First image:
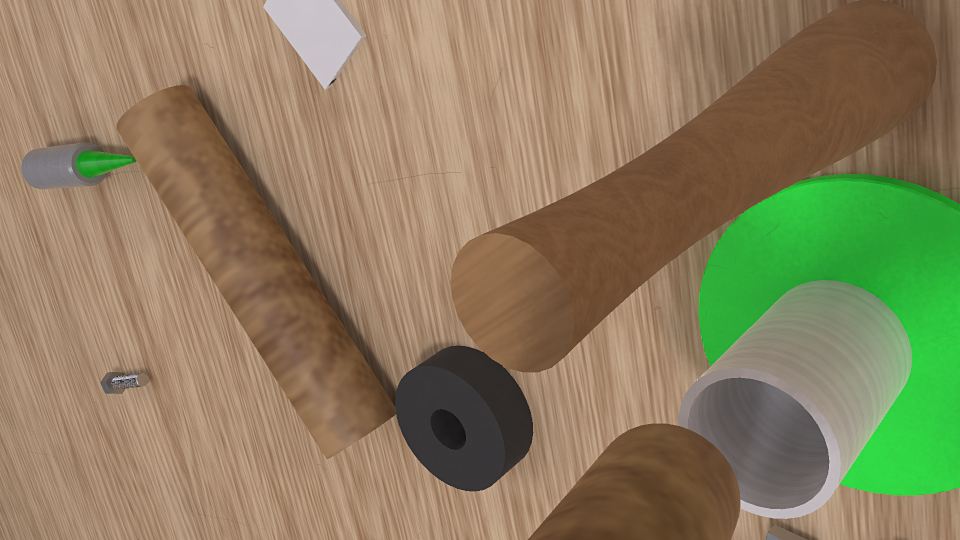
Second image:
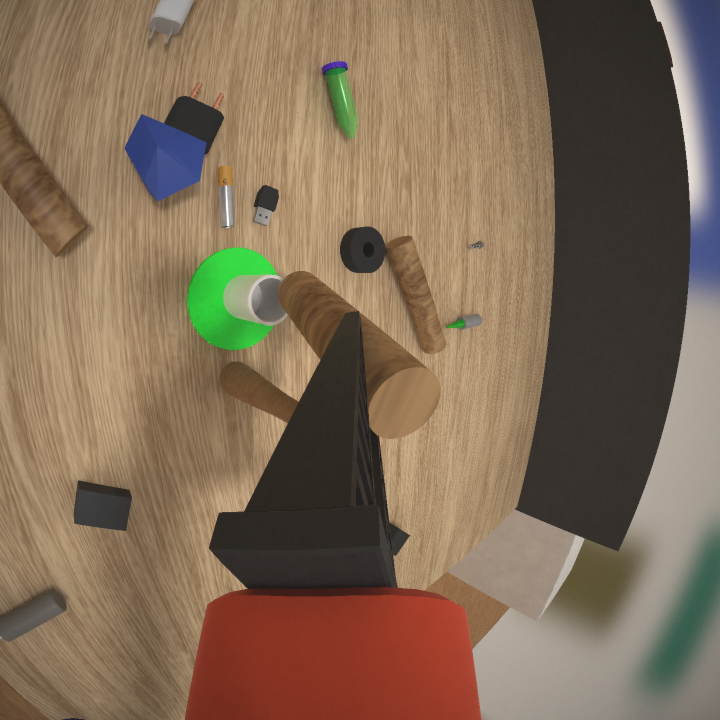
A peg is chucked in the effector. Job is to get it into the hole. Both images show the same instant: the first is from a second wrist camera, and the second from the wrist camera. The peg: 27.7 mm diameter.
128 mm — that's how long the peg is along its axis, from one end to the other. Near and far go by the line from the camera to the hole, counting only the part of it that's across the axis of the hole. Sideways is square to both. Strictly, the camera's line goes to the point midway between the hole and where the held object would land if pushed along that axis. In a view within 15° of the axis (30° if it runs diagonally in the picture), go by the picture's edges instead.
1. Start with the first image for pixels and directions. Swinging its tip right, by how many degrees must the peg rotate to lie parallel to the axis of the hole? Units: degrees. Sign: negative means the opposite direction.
5
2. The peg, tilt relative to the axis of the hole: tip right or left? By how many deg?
5° left
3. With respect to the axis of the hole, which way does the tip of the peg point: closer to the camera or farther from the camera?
farther
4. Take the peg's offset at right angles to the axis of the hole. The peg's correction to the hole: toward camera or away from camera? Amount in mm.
Toward camera, 11.1 mm.
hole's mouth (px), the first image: (755, 444)
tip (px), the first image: (665, 494)
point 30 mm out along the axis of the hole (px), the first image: (683, 531)
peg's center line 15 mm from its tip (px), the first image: (647, 524)
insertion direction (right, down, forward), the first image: [0.60, -0.36, 0.71]
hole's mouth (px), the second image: (271, 300)
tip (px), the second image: (299, 292)
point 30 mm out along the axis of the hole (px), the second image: (296, 303)
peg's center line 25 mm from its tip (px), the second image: (311, 305)
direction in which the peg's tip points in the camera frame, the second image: [-0.41, -0.44, 0.80]
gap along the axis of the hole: 15.0 mm
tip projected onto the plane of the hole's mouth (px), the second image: (287, 291)
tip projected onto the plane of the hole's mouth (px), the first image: (700, 454)
